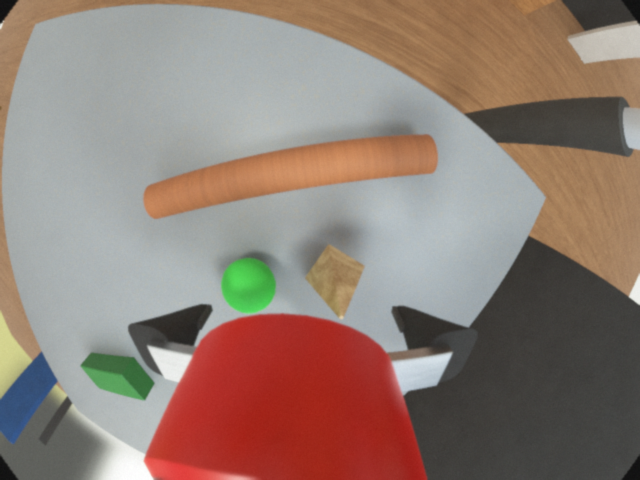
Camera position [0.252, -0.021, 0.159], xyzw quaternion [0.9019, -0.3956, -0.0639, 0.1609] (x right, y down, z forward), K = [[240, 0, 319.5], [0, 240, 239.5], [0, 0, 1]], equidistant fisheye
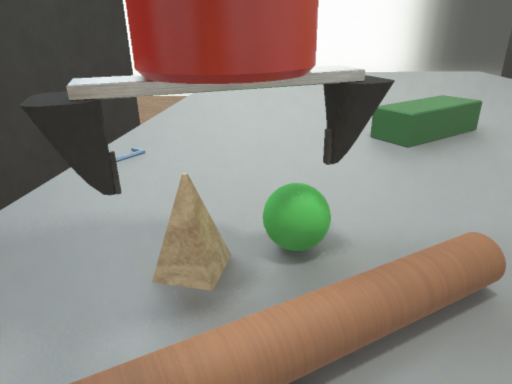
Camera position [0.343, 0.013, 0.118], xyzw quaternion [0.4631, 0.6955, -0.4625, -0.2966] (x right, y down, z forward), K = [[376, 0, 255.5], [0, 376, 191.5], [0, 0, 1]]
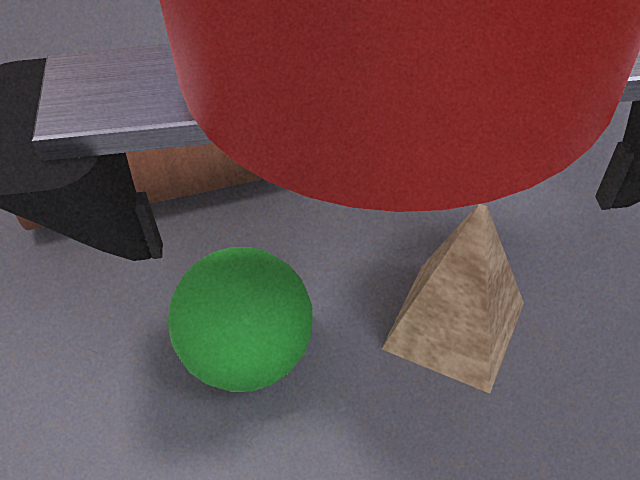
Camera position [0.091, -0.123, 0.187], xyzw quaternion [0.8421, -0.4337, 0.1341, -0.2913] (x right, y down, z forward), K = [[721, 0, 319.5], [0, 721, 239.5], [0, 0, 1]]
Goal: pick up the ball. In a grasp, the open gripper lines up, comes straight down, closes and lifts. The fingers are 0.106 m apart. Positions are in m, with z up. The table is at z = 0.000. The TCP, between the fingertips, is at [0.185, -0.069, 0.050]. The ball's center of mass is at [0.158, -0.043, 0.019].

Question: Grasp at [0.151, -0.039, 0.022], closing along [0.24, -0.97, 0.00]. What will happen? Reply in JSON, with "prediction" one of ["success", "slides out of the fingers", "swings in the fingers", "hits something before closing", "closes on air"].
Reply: {"prediction": "success"}
